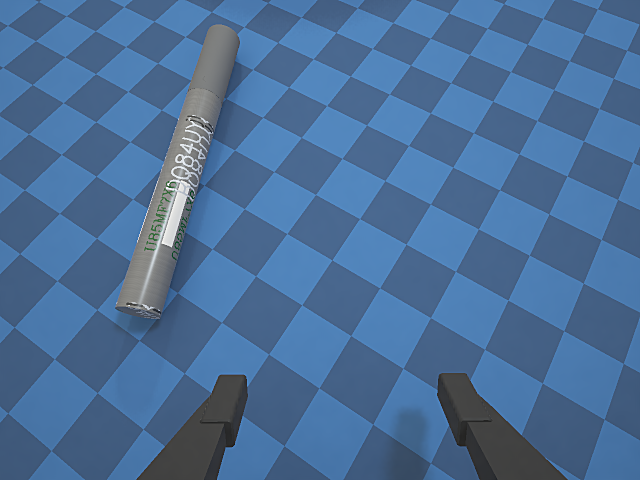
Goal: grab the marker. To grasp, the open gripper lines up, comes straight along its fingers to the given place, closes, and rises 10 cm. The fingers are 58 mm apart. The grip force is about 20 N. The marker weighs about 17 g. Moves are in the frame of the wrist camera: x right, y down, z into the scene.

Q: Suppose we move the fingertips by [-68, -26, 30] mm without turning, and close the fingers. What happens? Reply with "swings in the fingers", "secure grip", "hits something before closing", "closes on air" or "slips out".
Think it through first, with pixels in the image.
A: Open fingertips: [81, 290] and [234, 289]
Their height above the table: 7 mm
Way in: clear.
The fingers overlap it by 13 mm from their tips.
Width at the pads: 16 mm
Once gripped, the pads press on it about 5° from head-on.
Weight: about 17 g
Center of mass: [187, 154]
The pads can hold that.
Answer: secure grip
